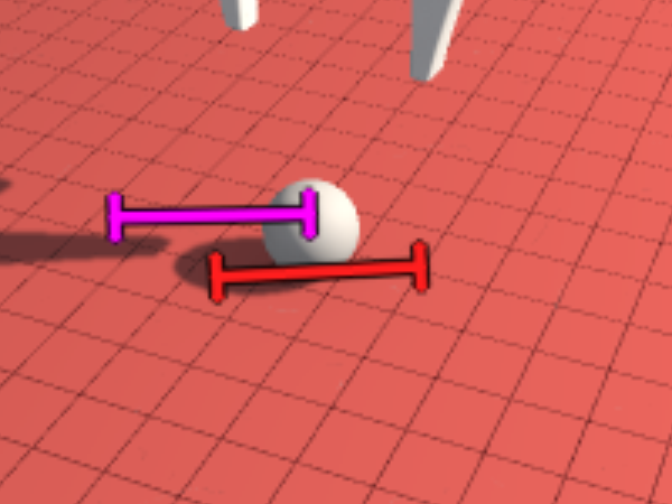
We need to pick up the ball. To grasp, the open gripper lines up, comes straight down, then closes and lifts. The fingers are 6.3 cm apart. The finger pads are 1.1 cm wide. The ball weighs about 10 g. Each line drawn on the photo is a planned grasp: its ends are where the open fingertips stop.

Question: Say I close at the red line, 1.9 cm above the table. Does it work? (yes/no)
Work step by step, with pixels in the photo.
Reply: Open fingertips: [216, 277] and [420, 266]
Way in: clear.
Between the pads: nothing. They close 0.8 cm to the side of it.
Answer: no
